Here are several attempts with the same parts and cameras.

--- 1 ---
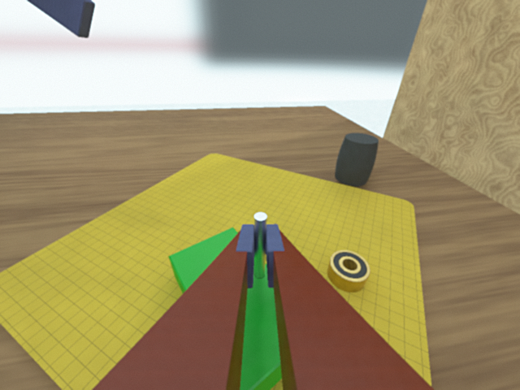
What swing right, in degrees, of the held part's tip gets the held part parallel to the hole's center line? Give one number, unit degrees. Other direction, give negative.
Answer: 0
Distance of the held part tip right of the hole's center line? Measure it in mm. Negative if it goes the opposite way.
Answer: 0
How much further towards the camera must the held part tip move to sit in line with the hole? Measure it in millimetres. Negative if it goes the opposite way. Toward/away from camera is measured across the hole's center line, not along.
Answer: 0
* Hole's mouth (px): (259, 274)
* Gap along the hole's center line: 0 mm

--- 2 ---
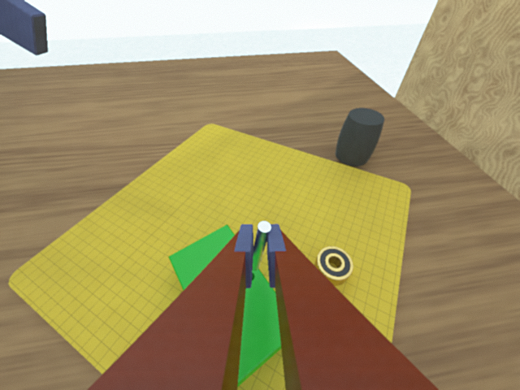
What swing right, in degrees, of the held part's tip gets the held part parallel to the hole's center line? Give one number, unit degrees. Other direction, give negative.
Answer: 8
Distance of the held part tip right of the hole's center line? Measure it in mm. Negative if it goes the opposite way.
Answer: 3
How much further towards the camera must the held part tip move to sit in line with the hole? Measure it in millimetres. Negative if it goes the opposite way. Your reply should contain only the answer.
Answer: 0
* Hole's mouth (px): (249, 276)
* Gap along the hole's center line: 15 mm

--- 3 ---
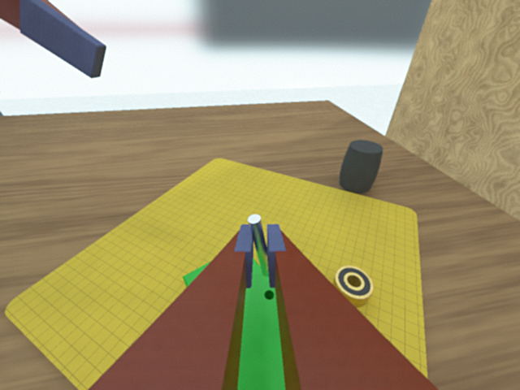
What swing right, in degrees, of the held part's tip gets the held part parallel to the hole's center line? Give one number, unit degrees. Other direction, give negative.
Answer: -9
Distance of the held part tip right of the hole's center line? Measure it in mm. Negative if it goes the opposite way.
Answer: -2
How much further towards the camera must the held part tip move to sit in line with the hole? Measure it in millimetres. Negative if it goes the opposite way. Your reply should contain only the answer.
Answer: 4
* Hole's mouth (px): (269, 294)
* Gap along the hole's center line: 19 mm

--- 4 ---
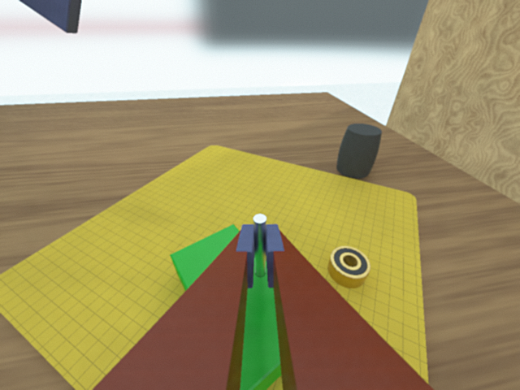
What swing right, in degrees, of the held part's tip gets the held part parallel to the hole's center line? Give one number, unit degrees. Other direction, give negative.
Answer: 0
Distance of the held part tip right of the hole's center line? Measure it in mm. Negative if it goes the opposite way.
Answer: 0
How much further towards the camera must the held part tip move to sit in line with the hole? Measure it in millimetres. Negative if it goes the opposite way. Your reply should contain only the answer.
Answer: 0
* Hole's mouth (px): (260, 272)
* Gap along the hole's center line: 0 mm

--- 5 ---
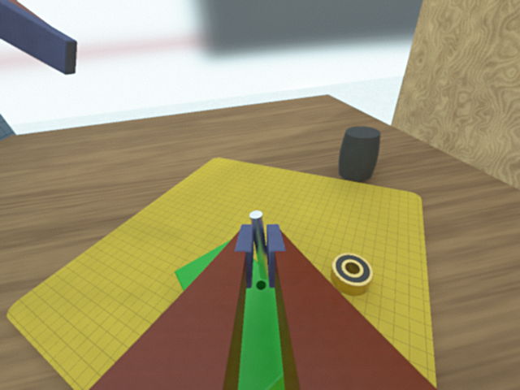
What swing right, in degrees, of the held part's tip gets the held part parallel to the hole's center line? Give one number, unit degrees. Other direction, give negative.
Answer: -1
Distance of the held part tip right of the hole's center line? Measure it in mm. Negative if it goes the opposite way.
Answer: 3
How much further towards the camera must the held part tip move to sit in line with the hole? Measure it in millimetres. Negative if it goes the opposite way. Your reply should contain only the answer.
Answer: 0
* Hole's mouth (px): (261, 285)
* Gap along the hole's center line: 9 mm

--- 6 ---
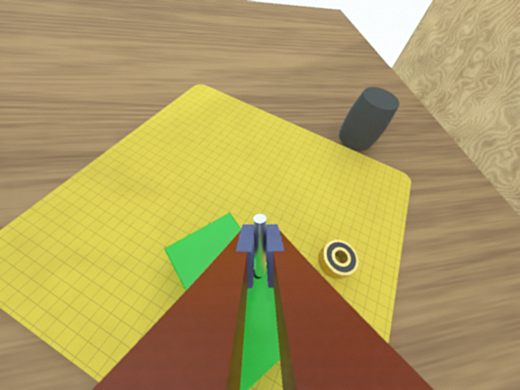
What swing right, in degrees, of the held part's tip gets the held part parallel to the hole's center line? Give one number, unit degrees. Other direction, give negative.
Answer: -7
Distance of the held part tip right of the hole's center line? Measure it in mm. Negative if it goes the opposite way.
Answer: 1
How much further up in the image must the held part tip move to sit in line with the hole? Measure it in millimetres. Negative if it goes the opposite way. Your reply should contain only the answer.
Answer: 0
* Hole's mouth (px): (257, 273)
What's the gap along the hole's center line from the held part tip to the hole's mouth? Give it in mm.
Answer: Hard to tell when looking along the axis: about 0 to 8 mm. A side view would settle it.

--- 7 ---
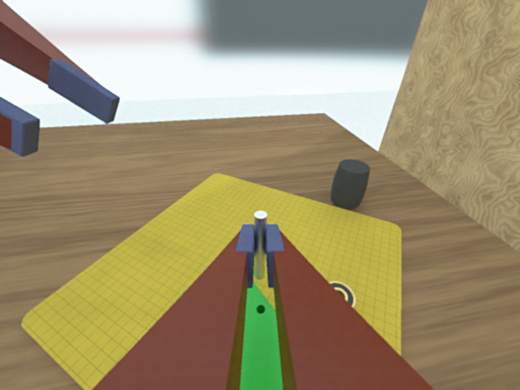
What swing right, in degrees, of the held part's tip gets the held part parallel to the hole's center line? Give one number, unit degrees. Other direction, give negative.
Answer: 1
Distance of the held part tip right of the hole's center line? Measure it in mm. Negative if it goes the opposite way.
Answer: -1
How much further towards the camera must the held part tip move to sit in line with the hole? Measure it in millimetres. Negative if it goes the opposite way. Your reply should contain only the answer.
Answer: -2
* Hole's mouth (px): (260, 309)
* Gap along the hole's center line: 43 mm

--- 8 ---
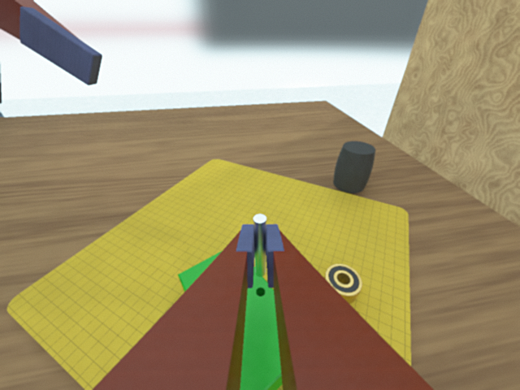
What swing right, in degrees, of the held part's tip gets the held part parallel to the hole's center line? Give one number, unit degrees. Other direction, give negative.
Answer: 0
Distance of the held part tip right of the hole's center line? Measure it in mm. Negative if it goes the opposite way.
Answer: 0
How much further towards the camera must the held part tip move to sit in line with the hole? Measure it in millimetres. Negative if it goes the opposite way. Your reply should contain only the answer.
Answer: 0
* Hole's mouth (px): (260, 291)
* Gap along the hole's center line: 22 mm
